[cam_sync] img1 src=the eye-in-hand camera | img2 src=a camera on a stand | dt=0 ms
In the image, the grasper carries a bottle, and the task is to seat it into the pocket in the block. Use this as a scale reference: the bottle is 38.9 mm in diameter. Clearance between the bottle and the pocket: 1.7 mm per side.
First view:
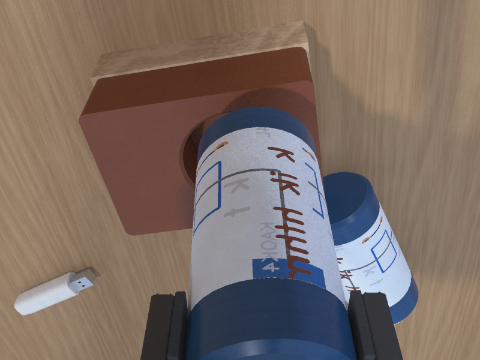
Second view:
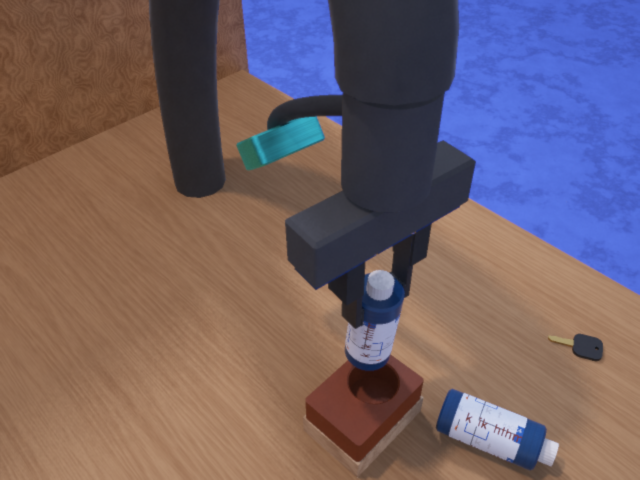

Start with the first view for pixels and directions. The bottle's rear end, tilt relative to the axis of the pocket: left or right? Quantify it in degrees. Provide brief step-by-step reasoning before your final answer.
Leading end at (256, 151)
50 mm back along its center line: (263, 271)
If it were straight, that would be at (259, 262)
The difference has a component of 4.3 px right
At about 3.81 px/mm, that's 4.3 / 3.81 = 1.1 mm
Its rear end leans asin(1.1 / 50) = 1° that way, so its leading end points left
Final answer: right, 1°

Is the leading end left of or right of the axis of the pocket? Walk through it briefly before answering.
Leading end at (256, 151), pocket at (238, 161)
Gap along the axis ≈ 17.3 mm
Pushed straight in, it lands at (255, 123)
Its miss has a component of 17.4 px right
Scale that way ≈ 2.69 px/mm
Offset = 17.4 / 2.69 = 6.5 mm
Final answer: right

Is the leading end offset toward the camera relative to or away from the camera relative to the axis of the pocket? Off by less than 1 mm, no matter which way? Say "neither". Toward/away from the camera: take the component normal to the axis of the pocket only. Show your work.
The first view: leading end at (256, 151), pocket at (238, 161)
The second view: leading end at (367, 352), pocket at (373, 380)
Let g be the gap along the axis, d the offset away from the first view's camera, and s the offset to the right in the first view
s ≈ 6.5 mm
In the first view it looks -3.5 mm out along the axis: 0.59 g + 0.81 d - 0.02 s = -3.5
In the second view it looks 23.3 mm out along the axis: 0.55 g - 0.59 d + 0.59 s = 23.3
Solving: g = 17.4 mm, d = -16.8 mm
Final answer: toward

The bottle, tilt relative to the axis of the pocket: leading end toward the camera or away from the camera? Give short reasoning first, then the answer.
If it were straight, the bottle would be seen about 35° from end-on
It's seen about 39° from end-on
Its rear end leans 39 - 35 = 4° away from the camera, so its leading end points toward the camera
Final answer: toward
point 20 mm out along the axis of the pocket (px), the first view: (237, 195)
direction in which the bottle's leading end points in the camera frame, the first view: [-0.02, -0.67, 0.74]
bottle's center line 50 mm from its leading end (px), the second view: (374, 316)
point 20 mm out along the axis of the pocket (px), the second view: (374, 367)
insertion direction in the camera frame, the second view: [0.02, 0.71, 0.70]
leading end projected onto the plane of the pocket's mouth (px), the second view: (366, 363)
